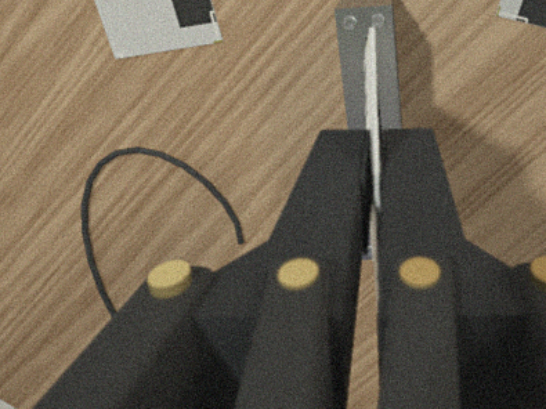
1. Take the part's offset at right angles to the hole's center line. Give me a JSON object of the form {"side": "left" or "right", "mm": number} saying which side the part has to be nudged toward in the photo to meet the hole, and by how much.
{"side": "right", "mm": 1.6}
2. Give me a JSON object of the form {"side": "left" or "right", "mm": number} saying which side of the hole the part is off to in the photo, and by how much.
{"side": "left", "mm": 1.6}
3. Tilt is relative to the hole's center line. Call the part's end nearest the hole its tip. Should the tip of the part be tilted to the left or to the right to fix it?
The tip should be tilted to the right.
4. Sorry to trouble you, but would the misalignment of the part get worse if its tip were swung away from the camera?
Yes
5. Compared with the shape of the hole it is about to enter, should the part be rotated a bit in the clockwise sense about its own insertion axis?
No
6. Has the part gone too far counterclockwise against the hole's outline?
No
